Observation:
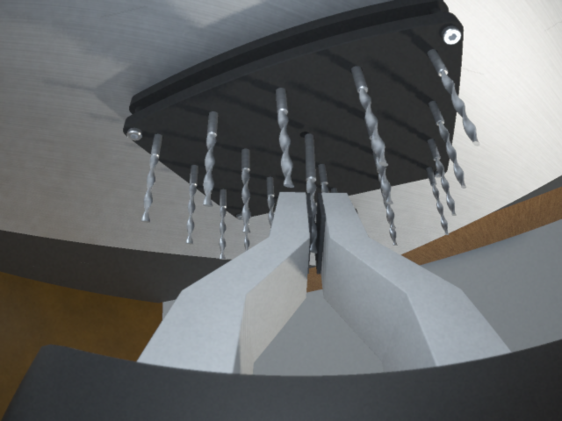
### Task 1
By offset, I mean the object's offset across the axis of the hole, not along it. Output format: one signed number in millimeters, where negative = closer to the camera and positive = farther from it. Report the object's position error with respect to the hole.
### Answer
-3.3

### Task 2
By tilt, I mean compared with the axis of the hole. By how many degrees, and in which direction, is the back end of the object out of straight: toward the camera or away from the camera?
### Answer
9°, toward the camera

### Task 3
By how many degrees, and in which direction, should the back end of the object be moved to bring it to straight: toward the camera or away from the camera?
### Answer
9°, away from the camera

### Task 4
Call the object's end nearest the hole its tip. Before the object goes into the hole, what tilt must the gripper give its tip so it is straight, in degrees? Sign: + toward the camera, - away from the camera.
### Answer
+9°

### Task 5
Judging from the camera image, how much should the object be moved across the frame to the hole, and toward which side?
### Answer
1.8 mm toward the left

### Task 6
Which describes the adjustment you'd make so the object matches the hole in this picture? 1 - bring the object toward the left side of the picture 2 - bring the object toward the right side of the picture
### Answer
1

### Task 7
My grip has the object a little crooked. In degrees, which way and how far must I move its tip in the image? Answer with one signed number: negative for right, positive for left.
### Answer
4°

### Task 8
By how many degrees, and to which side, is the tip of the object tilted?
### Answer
4° to the right

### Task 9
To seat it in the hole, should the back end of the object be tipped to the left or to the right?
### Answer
right
